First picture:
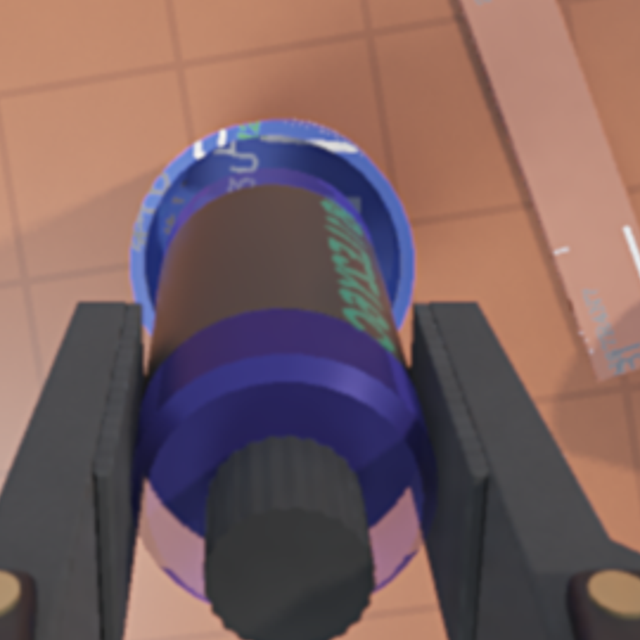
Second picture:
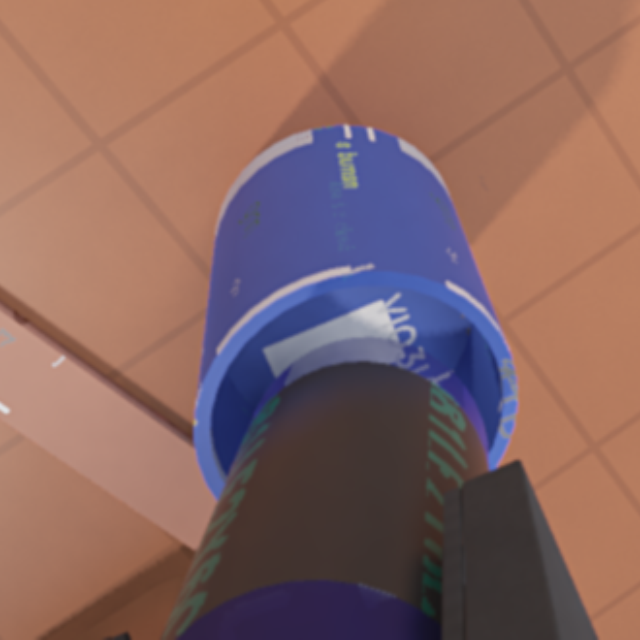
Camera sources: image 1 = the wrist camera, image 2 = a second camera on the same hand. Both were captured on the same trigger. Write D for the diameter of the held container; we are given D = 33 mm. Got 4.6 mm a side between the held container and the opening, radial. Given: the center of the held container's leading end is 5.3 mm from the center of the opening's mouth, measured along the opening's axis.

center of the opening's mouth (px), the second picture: [360, 417]

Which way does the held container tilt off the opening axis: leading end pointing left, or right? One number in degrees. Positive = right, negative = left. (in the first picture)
-4

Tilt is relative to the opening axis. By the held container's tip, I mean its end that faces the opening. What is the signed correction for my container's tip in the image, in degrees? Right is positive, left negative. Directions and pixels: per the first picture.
4°
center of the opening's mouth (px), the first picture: [271, 264]

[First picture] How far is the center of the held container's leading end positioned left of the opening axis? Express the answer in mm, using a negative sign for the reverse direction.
0.1
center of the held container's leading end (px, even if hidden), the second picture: [368, 450]
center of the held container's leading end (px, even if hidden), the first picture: [268, 262]
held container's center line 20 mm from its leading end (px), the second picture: [353, 543]
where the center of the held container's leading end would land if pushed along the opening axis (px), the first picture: [270, 257]
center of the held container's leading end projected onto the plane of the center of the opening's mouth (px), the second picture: [364, 422]
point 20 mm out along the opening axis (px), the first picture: [264, 283]
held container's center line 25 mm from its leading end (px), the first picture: [273, 335]

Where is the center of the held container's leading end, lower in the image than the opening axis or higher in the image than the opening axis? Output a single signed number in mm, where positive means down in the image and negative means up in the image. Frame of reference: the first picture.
-1.1

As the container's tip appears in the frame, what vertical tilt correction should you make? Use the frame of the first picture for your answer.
Tip tilted down
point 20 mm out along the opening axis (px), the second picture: [375, 533]

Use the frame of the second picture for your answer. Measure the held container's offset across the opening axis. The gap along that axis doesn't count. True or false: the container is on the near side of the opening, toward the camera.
False

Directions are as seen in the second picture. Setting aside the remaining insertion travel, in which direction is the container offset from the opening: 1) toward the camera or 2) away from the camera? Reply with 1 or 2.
2
